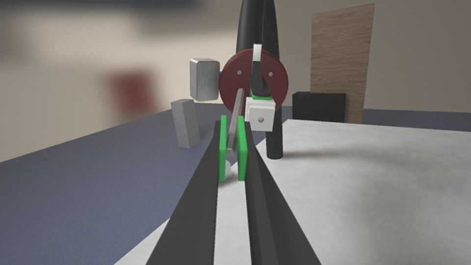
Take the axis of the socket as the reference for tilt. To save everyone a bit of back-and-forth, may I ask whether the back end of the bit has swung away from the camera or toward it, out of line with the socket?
Away

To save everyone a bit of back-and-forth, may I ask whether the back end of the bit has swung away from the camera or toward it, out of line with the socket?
Away

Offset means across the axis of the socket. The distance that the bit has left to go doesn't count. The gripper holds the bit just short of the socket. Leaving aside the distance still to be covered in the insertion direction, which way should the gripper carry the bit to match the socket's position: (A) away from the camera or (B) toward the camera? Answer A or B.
A

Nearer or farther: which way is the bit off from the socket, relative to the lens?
Nearer

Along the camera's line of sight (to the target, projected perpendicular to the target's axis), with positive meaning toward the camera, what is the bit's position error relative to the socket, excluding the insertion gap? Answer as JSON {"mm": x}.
{"mm": 25}

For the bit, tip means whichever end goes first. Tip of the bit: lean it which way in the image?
Left

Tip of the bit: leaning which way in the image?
Right

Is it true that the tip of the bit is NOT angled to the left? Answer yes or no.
yes

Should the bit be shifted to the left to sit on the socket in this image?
No

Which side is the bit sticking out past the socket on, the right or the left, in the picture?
left
